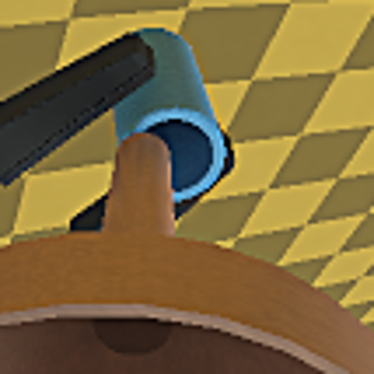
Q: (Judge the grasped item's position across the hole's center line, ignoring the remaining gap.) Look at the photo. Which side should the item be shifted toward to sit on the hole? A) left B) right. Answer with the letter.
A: B
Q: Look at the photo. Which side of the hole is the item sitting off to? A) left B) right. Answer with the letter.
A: A
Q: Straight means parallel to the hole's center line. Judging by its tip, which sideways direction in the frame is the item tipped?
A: Right
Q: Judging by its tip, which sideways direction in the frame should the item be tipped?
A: Left
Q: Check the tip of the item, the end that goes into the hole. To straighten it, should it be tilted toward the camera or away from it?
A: Toward the camera
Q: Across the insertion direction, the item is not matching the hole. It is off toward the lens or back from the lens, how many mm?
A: Toward the lens, 1 mm.
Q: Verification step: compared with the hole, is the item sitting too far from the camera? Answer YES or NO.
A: NO
